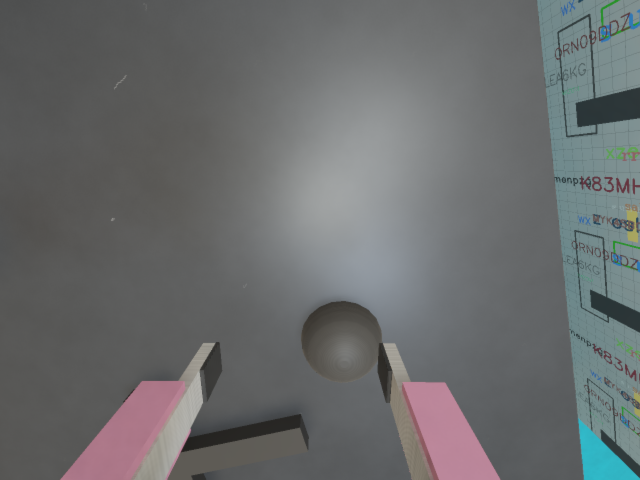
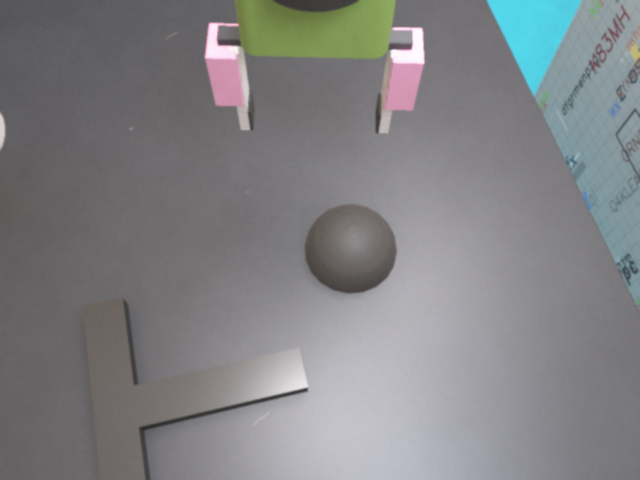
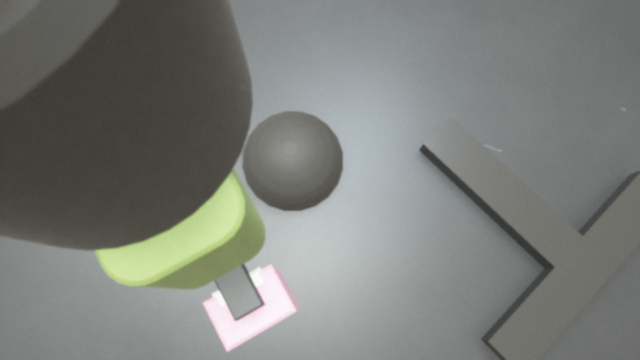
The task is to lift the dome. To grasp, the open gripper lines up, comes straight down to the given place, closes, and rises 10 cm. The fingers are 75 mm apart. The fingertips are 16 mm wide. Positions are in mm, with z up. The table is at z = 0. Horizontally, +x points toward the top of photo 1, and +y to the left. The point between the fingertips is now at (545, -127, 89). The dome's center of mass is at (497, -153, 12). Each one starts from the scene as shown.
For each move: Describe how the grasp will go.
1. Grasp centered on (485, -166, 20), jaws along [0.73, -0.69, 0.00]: It slips out of the fingers as they lift.
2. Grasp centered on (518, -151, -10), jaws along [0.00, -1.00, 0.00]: A finger hits the table on the way in.
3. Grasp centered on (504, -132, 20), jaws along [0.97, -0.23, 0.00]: It slips out of the fingers as they lift.
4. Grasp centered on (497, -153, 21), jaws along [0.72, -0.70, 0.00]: It slips out of the fingers as they lift.
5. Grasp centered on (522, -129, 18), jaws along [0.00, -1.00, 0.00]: A finger hits the dome on the way in.
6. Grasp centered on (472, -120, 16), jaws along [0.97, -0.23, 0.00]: A finger hits the dome on the way in.
